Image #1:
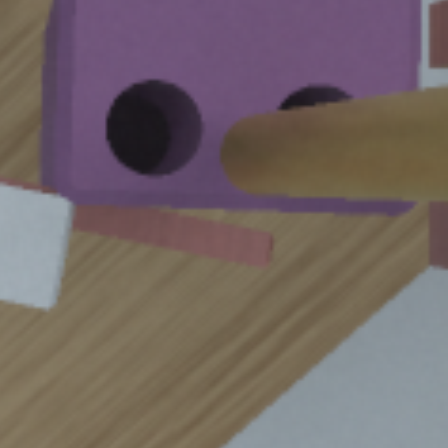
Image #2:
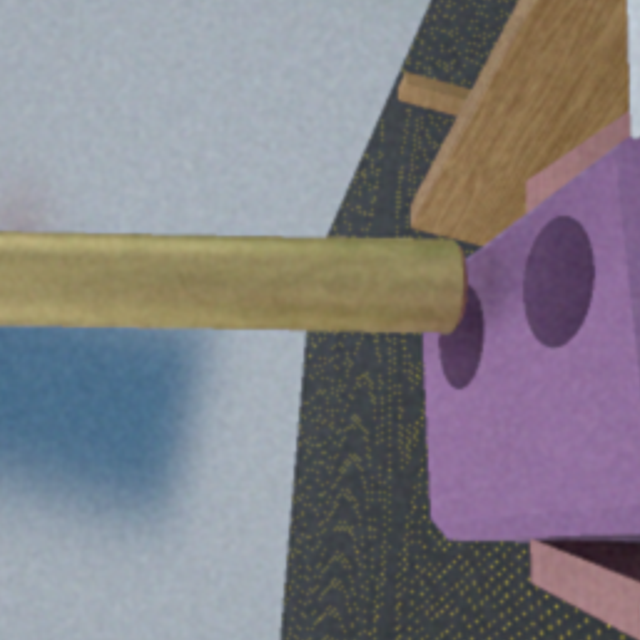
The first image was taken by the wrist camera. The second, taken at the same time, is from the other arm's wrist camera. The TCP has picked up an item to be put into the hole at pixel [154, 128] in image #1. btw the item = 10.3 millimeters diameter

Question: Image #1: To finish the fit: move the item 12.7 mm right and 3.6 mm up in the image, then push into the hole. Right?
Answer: Not yet. That move goes the wrong way. Swing the item's rear end 8° left, pivoting on its tip. Shift the item 12.7 mm left and 3.6 mm up in the image. Then push it straight in.
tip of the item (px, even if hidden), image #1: [257, 155]
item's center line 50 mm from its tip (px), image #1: [438, 144]
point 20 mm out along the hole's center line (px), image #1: [173, 121]
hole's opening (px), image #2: [556, 281]
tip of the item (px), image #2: [455, 286]
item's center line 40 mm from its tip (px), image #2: [90, 280]
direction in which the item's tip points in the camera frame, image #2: [1.00, 0.02, 0.02]
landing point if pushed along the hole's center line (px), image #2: [492, 289]
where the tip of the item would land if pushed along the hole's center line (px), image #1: [251, 155]
